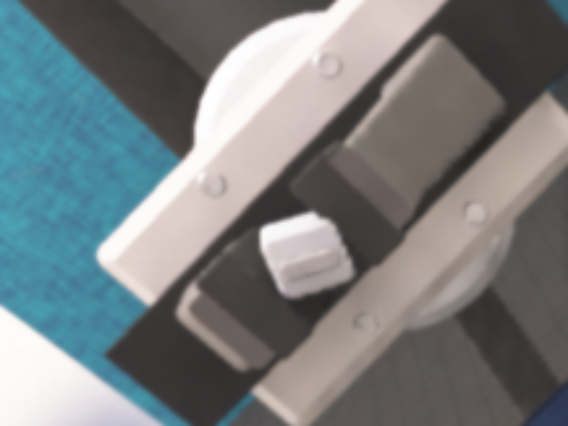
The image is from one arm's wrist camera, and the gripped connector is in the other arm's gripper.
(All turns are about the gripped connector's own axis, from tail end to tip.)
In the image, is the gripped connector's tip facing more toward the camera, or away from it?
Toward
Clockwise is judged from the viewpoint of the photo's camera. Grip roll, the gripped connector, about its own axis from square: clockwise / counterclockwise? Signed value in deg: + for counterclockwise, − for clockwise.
-26
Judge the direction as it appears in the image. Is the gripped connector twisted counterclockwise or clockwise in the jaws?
Clockwise
